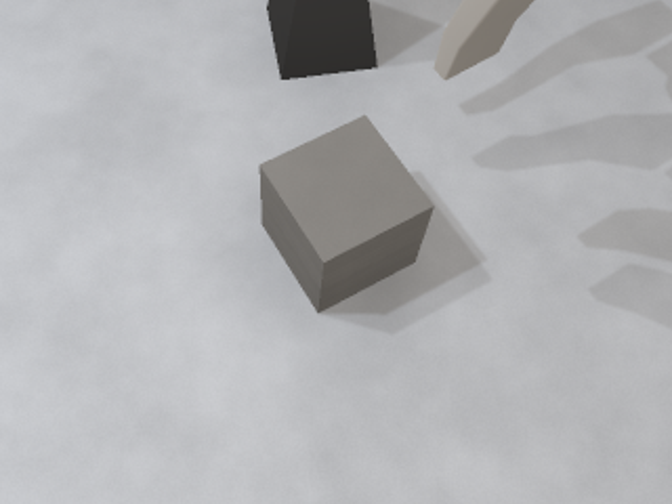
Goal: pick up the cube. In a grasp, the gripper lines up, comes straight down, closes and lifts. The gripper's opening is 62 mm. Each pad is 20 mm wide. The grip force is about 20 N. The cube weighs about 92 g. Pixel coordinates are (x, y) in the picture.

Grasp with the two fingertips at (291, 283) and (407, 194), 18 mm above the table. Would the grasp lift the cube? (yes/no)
yes
